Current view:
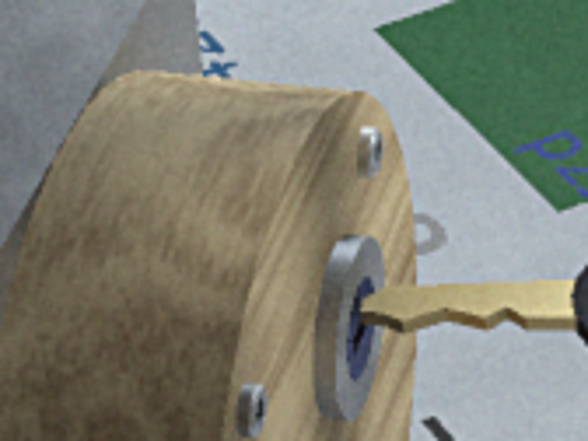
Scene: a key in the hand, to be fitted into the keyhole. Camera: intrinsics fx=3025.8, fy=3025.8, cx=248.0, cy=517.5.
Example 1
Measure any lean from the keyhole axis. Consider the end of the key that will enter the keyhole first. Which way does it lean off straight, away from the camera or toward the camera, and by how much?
Toward the camera, 6°
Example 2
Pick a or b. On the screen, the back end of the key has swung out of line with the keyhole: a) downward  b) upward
b
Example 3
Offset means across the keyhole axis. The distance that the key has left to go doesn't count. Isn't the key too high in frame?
Yes
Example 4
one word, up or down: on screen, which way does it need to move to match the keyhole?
down
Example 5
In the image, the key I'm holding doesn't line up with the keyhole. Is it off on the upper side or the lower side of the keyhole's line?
upper
